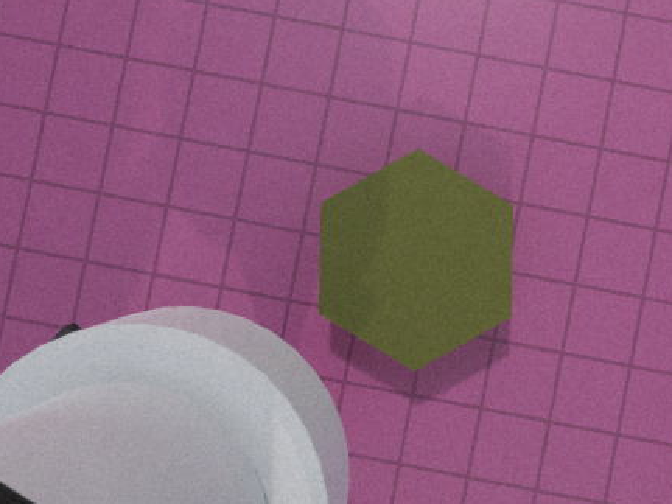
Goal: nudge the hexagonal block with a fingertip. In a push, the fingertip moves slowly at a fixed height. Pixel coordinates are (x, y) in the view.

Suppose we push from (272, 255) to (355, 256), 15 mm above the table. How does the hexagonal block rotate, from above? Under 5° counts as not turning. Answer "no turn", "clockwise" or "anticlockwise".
no turn
